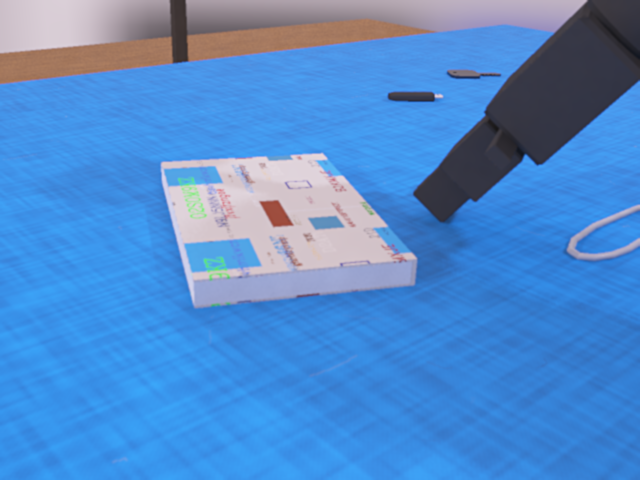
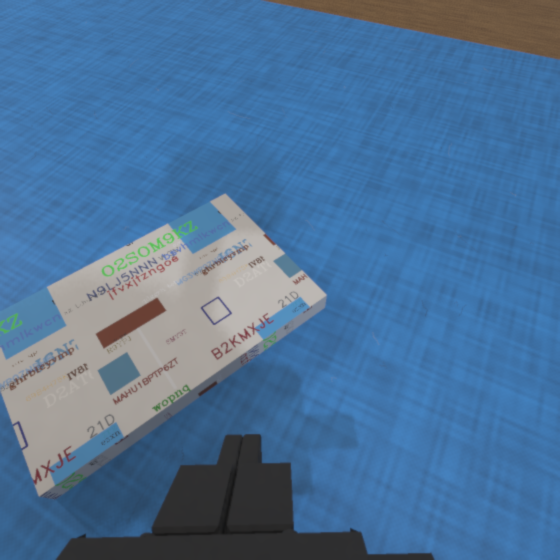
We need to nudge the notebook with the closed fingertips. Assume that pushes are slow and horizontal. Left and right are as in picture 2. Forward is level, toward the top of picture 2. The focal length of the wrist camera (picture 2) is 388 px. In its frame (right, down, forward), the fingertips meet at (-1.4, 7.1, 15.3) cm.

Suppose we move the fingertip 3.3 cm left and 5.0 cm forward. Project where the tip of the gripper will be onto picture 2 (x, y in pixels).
(179, 343)

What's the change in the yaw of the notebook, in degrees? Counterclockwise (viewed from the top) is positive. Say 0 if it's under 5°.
0

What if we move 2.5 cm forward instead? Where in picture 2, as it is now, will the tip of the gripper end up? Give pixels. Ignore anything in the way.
(247, 396)
